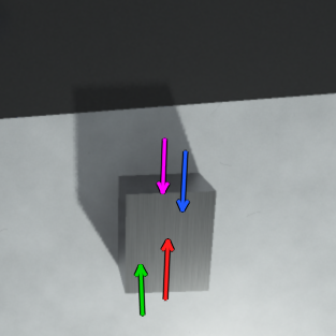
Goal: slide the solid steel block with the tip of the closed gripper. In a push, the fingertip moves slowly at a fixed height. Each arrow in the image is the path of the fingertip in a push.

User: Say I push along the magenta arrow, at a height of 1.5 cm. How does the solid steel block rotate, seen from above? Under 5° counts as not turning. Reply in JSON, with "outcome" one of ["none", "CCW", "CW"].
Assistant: {"outcome": "none"}

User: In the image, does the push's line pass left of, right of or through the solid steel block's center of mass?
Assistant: Through it

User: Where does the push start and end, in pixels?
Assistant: From (164, 139) to (162, 192)
